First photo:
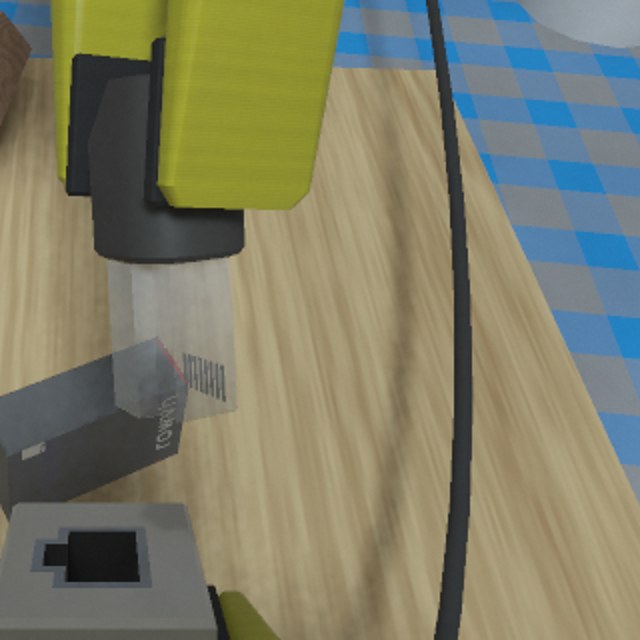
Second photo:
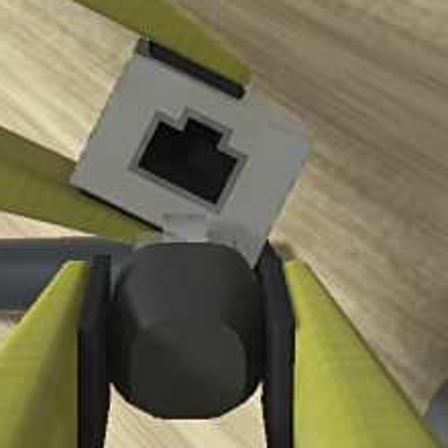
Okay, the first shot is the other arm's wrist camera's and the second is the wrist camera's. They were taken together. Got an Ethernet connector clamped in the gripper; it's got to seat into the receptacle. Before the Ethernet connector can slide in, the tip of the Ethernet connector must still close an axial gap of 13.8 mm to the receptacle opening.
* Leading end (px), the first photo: [176, 403]
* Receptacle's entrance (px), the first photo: [102, 555]
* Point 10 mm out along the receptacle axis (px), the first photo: [102, 452]
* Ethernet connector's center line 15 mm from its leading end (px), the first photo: [168, 253]
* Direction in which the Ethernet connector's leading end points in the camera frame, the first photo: [0.06, 1.00, 0.06]
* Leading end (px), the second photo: [184, 260]
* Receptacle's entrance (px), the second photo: [187, 162]
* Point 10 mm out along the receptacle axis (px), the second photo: [188, 183]
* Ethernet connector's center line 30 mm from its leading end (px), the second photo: [187, 359]
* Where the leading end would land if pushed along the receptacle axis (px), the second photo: [184, 222]
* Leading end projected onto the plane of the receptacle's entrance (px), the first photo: [176, 541]

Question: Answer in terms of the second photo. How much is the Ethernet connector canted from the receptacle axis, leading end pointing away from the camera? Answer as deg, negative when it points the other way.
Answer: 4

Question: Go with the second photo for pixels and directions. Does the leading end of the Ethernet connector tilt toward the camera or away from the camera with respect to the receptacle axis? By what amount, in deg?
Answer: Away, 4°

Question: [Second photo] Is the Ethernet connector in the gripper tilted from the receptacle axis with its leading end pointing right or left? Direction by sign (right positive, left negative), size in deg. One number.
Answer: 0

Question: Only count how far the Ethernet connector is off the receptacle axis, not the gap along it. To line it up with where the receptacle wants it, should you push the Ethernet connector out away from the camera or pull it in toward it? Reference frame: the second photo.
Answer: Pull in

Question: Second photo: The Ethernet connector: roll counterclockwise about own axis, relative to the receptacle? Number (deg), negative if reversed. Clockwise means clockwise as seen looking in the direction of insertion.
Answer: 26

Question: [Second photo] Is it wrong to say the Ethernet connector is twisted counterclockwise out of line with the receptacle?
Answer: No

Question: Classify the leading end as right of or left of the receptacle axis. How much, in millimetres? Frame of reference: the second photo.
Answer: Left, 0.5 mm

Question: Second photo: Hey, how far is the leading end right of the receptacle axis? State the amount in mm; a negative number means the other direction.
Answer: -0.5
